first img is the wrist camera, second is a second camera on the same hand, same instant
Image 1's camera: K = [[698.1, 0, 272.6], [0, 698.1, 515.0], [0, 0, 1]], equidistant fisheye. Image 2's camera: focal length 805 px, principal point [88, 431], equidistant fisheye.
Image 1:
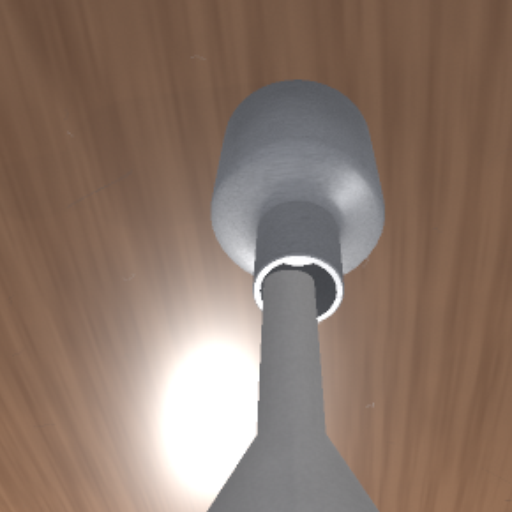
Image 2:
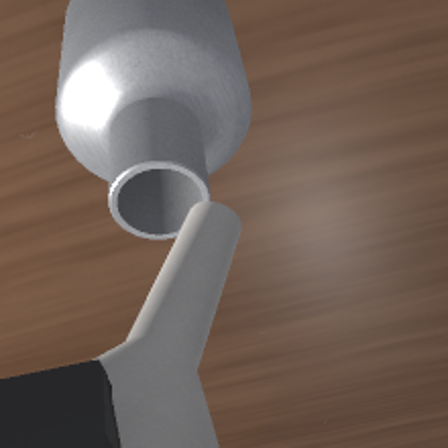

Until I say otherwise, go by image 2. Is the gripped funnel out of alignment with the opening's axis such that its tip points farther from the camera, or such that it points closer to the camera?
Closer
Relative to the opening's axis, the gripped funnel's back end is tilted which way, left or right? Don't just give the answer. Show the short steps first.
Tip at [215, 221]
30 mm back along its center line: [165, 345]
If it were straight, that would be at [230, 340]
The difference has a component of 64.9 px left
At about 6.06 px/mm, that's 64.9 / 6.06 = 10.7 mm
Its back end leans asin(10.7 / 30) = 21° that way, so its tip points right
Answer: Left
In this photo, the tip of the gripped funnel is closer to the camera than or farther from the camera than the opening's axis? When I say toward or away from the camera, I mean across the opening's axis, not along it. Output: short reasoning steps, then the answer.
Image 2: tip at [215, 221], opening at [159, 202]
Image 1: tip at [289, 283], opening at [298, 291]
Let g be the gap along the axis, d the offset away from image 2's camera, and s the offset to the right in image 2
s ≈ 10.4 mm
In image 2 it looks 4.0 mm out along the axis: 0.63 g + 0.78 d - 0.04 s = 4.0
In image 1 it looks -1.9 mm across the axis (right is positive): 0.98 d + 0.18 s = -1.9
Solving: g = 11.8 mm, d = -3.8 mm
Answer: Closer
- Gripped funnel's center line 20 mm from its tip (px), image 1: [290, 371]
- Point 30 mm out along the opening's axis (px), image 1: [298, 383]
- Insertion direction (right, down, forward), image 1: [0.02, -0.82, 0.57]
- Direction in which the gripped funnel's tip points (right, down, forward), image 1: [0.00, -0.97, 0.23]
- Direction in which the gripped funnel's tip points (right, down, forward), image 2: [0.36, -0.83, 0.42]
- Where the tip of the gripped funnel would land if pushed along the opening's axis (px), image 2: [210, 183]
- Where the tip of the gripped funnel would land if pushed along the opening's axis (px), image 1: [289, 252]
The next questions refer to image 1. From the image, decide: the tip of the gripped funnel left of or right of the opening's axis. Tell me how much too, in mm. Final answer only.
2.0 mm left
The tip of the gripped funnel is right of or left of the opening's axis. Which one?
Left
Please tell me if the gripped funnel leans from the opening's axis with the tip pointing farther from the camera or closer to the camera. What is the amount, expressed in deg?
21° closer
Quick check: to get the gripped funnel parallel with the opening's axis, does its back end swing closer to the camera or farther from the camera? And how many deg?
21° closer
